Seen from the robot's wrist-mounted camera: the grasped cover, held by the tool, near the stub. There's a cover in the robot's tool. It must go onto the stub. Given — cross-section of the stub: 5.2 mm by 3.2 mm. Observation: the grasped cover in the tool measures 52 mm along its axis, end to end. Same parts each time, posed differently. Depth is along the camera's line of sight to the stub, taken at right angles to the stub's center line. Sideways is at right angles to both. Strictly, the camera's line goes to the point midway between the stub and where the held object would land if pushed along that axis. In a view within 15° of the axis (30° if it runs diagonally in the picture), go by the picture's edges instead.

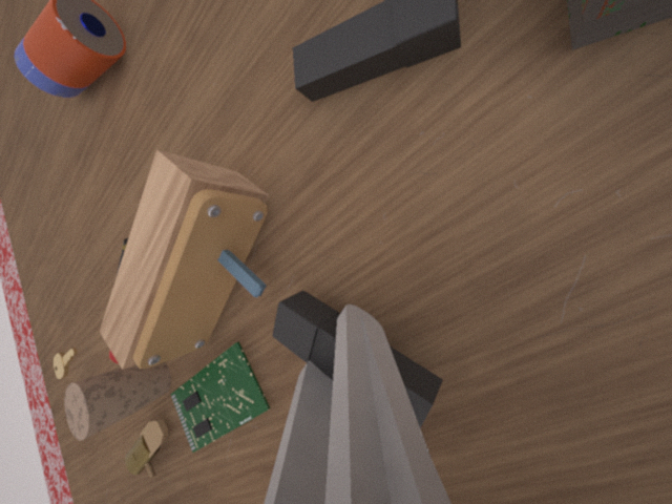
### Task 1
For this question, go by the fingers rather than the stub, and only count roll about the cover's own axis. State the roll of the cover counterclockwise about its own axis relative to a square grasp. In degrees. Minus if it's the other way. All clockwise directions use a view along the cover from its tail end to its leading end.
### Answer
20
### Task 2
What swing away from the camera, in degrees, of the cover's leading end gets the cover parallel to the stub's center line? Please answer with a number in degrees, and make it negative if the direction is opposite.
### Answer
-6
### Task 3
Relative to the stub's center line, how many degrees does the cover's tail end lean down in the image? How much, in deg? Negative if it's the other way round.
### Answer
-8
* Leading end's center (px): (288, 312)
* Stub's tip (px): (261, 292)

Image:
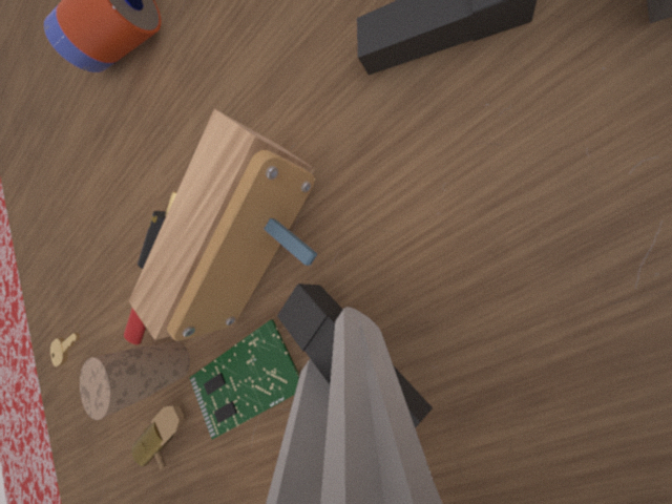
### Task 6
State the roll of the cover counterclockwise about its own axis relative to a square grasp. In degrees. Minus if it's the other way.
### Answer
4
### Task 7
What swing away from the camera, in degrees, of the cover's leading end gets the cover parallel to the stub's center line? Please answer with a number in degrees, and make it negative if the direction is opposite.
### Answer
-10
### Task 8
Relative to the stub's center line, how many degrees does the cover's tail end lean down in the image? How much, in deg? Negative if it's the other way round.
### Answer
5
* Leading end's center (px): (299, 299)
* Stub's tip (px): (312, 260)

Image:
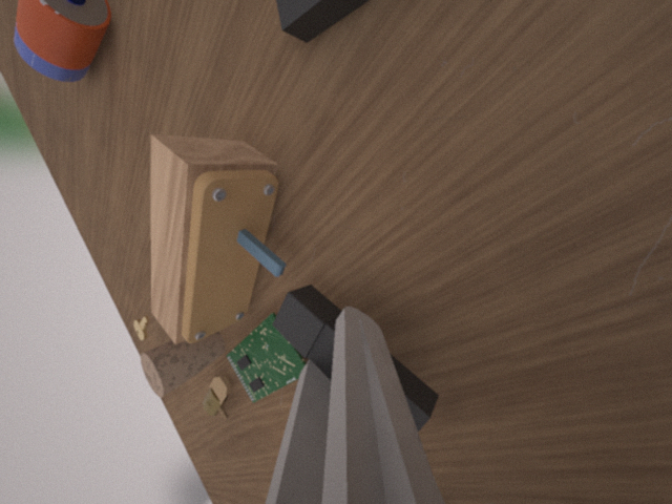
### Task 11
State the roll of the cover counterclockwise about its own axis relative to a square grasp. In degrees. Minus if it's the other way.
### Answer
13
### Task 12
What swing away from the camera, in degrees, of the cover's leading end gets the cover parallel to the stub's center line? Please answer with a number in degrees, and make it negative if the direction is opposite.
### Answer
0
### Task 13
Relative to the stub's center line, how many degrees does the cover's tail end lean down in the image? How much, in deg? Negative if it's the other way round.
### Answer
0
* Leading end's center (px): (292, 304)
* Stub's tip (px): (282, 271)

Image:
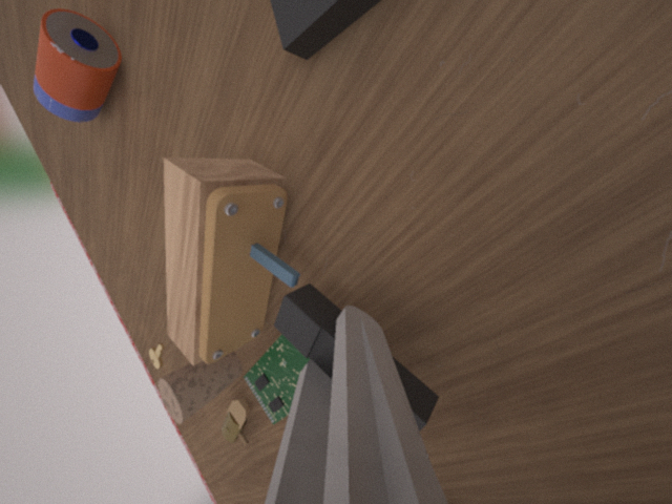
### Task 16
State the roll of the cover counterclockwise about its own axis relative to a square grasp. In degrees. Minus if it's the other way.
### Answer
23
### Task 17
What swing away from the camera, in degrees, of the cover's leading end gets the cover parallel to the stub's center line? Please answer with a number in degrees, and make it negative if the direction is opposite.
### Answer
4
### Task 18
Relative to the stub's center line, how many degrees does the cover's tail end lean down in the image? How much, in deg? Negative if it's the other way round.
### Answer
4
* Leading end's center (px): (292, 303)
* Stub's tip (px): (296, 281)

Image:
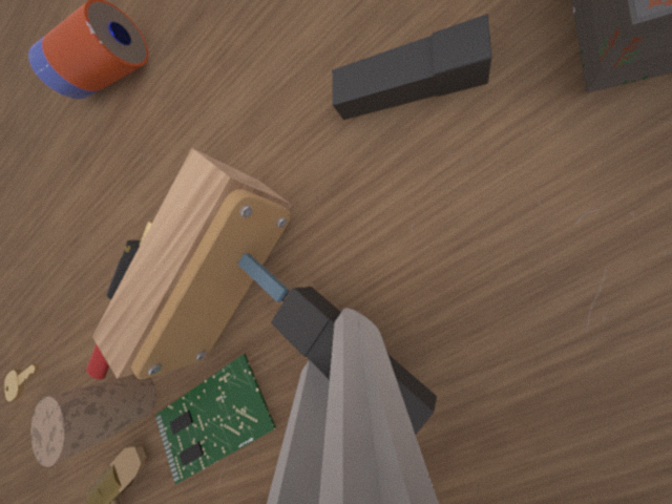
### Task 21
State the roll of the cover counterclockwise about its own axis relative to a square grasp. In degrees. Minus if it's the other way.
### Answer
0
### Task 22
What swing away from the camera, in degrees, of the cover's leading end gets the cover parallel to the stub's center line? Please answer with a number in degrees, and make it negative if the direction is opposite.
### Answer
0
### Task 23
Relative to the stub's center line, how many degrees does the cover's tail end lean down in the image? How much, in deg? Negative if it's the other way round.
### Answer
0
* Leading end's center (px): (292, 303)
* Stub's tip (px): (284, 297)

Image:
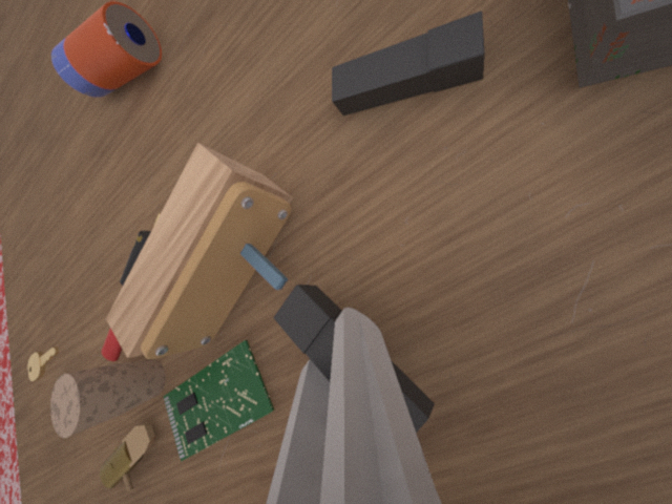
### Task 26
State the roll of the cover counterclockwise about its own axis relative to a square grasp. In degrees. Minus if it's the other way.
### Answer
0
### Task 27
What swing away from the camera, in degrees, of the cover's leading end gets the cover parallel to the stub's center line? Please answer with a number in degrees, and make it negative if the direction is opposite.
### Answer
-1
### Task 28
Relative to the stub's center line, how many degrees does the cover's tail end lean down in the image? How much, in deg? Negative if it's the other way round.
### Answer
2
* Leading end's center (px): (295, 300)
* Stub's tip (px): (283, 285)

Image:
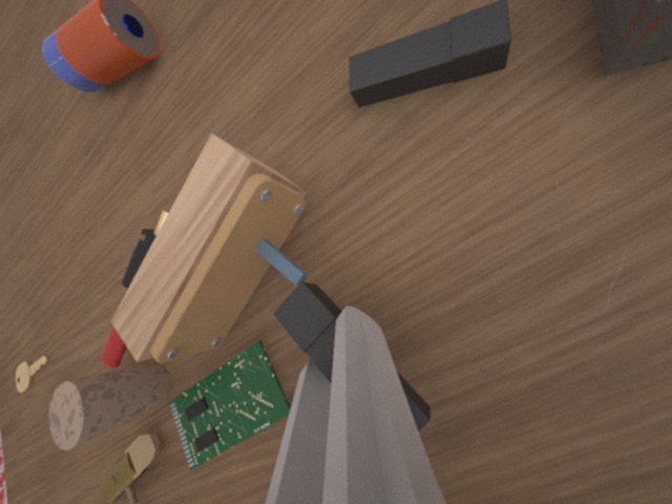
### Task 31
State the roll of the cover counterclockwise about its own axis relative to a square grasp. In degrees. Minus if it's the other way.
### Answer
-8
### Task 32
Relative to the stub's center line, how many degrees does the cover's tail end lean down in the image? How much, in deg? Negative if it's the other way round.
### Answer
6
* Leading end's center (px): (296, 298)
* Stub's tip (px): (303, 280)

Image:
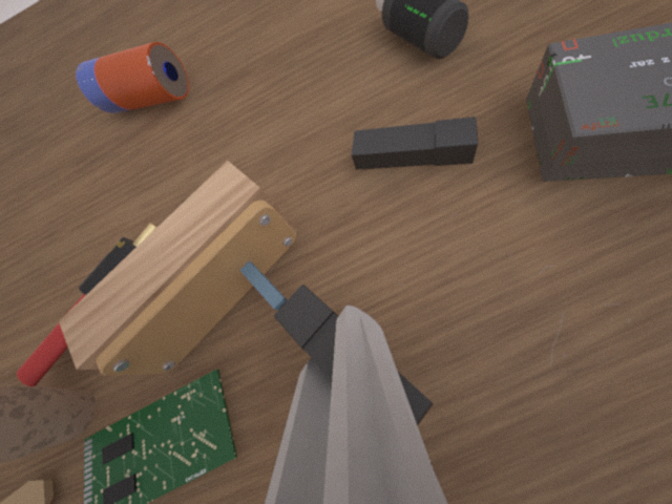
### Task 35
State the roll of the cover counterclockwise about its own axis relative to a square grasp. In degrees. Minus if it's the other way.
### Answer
-21
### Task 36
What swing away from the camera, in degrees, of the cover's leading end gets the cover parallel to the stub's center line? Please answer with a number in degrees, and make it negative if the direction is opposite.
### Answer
-9
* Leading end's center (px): (296, 305)
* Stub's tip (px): (282, 305)
